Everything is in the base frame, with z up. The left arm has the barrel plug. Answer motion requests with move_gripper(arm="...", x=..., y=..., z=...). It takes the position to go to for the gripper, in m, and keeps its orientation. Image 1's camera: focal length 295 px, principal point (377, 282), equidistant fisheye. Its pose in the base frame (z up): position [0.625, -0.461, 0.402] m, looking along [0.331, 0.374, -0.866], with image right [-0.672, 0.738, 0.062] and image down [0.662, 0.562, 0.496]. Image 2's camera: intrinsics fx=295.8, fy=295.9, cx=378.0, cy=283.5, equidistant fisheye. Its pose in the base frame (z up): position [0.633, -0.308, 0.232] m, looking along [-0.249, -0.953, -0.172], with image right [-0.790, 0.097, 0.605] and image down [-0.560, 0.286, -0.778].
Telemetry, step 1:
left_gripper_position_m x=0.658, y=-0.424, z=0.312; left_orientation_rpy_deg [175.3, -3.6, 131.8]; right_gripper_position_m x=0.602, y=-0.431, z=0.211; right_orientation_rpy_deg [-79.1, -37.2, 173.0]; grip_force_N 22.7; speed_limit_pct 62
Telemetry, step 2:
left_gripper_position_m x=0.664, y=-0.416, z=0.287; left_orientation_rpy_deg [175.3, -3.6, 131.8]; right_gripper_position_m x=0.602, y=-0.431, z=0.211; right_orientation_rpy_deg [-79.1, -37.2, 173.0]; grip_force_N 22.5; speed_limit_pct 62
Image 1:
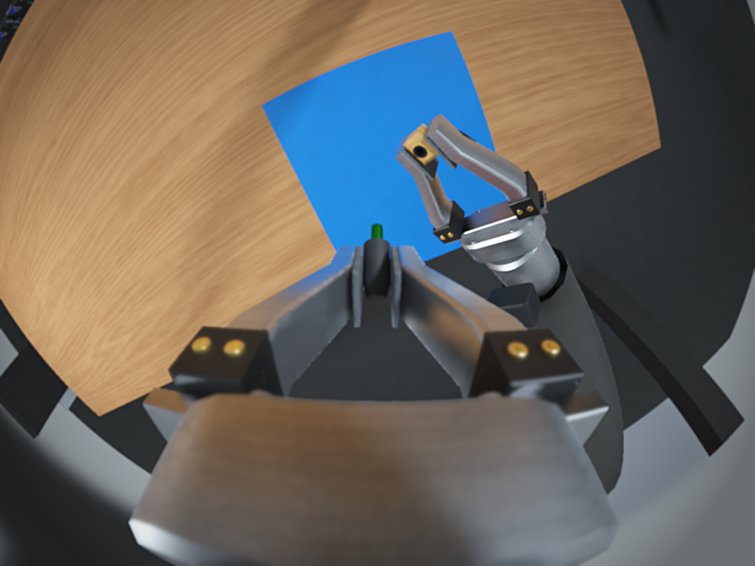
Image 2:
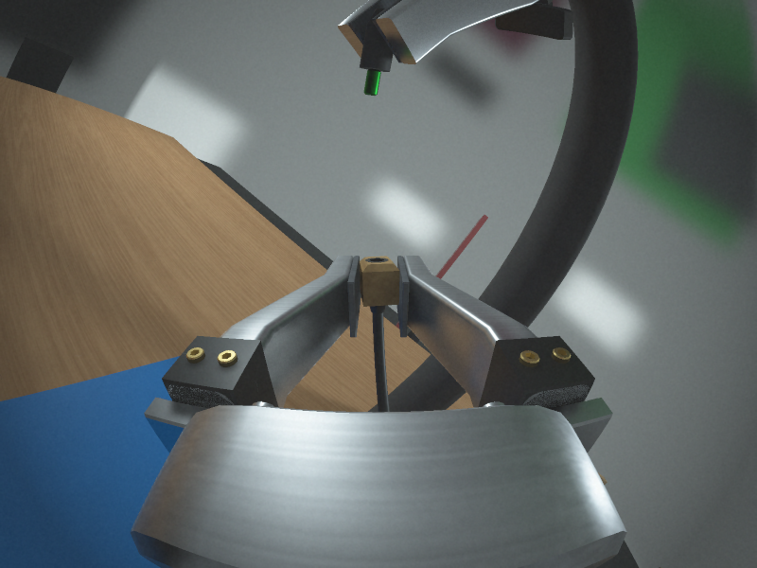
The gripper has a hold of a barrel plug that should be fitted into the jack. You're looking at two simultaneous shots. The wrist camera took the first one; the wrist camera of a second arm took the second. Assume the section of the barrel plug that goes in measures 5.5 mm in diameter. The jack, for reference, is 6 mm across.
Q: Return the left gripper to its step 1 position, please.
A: move_gripper(arm="left", x=0.658, y=-0.424, z=0.312)
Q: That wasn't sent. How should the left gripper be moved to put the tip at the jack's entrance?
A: move_gripper(arm="left", x=0.621, y=-0.415, z=0.235)
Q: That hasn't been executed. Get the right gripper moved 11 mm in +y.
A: move_gripper(arm="right", x=0.602, y=-0.420, z=0.211)
